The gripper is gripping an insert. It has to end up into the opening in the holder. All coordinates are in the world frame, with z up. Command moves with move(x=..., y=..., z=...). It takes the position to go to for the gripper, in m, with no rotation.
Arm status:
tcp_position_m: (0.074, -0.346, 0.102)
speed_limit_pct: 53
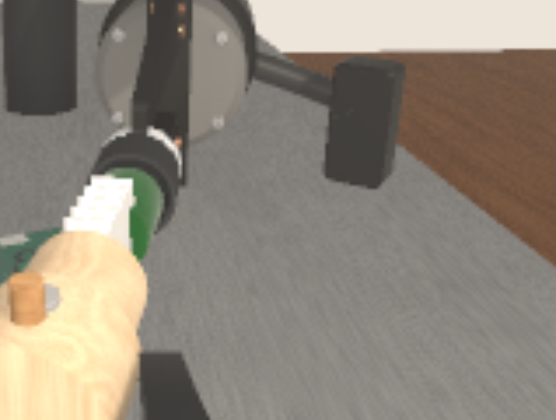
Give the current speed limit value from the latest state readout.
53%
